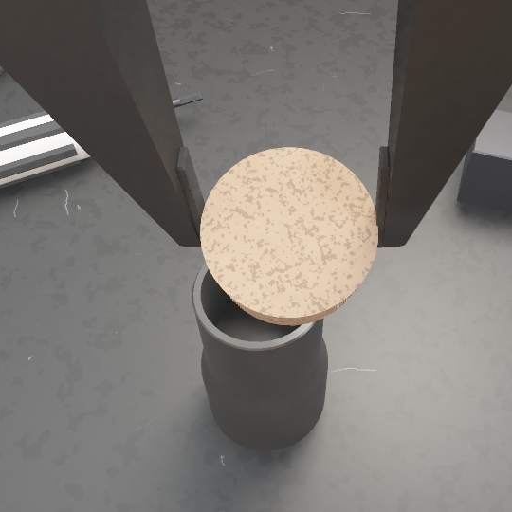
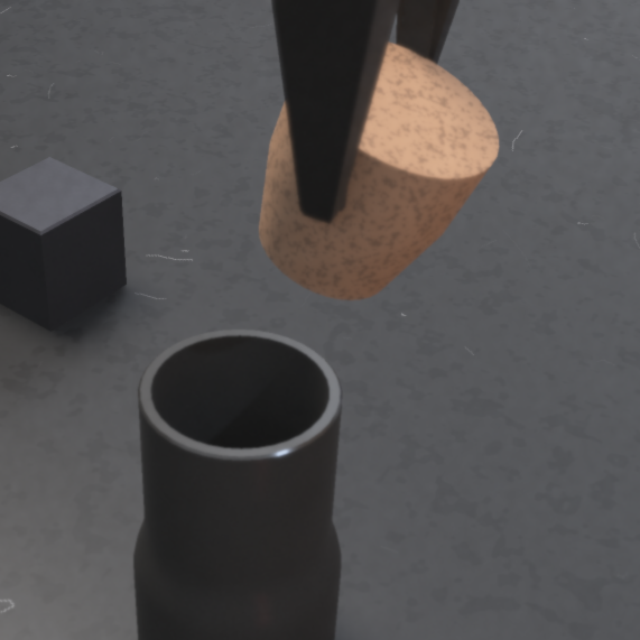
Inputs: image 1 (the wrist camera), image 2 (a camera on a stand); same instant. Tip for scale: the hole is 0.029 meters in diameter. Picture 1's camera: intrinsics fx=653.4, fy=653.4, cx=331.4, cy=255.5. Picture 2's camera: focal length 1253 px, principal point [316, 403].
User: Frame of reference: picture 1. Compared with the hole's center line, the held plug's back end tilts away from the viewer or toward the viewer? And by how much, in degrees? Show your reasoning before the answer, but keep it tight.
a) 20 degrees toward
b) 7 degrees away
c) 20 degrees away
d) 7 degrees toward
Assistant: Bottom at [291, 268]
20 mm back along its center line: [290, 242]
If it were straight, that would be at [290, 208]
The difference has a component of 29.6 px toward the viewer
At about 4.35 px/mm, that's 29.6 / 4.35 = 6.8 mm
Its back end leans asin(6.8 / 20) = 20° that way, so its bottom points away from the viewer
=> a
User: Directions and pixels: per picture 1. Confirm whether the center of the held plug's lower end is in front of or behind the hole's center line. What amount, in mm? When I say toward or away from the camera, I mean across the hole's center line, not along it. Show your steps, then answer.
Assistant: Picture 1: bottom at [291, 268], hole at [259, 290]
Picture 2: bottom at [325, 248], hole at [240, 389]
Let g be the gap along the axis, d the offset away from picture 1's camera, and s the offset to the right in picture 1
s ≈ 7.5 mm
In picture 1 it looks 3.9 mm out along the axis: 0.53 g + 0.85 d - 0.04 s = 3.9
In picture 2 it looks 21.6 mm out along the axis: 0.77 g + 0.21 d + 0.6 s = 21.6
Solving: g = 25.1 mm, d = -10.7 mm
=> In front, 10.7 mm
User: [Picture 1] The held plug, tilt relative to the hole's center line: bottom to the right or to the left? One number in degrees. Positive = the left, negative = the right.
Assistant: -1
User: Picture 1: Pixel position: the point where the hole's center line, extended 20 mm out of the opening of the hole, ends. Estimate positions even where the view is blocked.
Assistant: [255, 243]
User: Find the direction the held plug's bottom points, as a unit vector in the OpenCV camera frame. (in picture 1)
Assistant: [-0.05, 0.26, 0.97]
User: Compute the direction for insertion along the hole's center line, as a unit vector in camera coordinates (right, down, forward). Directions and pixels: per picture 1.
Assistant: [-0.05, 0.57, 0.82]
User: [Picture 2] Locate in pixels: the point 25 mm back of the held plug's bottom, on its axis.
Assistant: [392, 119]
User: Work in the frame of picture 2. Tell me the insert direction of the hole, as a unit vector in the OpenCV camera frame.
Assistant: [-0.05, 0.76, 0.64]
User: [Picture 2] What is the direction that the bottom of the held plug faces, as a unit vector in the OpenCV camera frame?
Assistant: [-0.37, 0.63, 0.68]
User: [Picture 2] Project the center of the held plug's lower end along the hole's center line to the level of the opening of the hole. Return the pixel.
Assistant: [316, 376]
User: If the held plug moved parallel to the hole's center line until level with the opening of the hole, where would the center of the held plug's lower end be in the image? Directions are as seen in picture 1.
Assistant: [291, 326]
